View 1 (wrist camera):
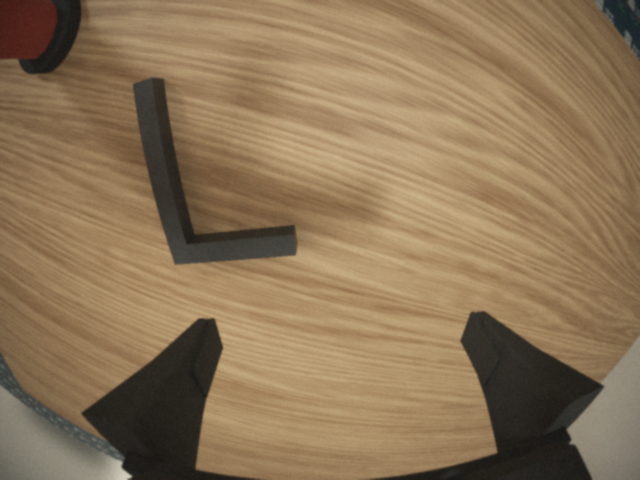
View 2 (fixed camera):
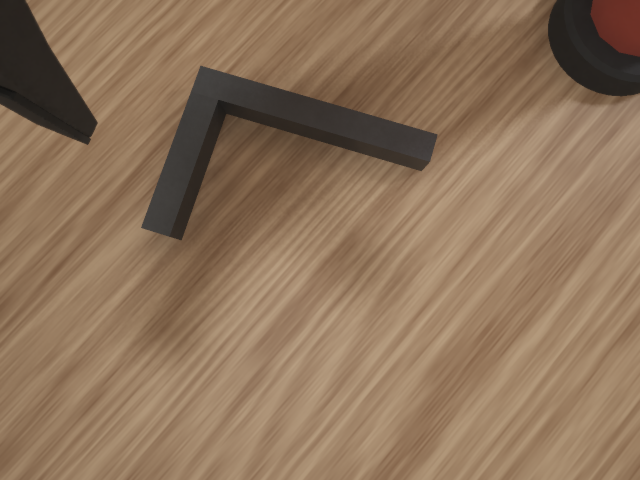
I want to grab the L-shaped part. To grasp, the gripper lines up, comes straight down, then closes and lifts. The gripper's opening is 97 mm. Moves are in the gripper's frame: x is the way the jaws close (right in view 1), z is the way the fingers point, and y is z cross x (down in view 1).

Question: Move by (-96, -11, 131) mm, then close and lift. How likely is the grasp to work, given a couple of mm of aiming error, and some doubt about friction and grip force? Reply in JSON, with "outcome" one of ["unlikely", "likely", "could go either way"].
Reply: {"outcome": "likely"}

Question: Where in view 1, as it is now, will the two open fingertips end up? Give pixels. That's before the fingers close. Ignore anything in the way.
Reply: (158, 204) and (269, 199)

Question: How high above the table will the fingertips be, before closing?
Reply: 8 mm
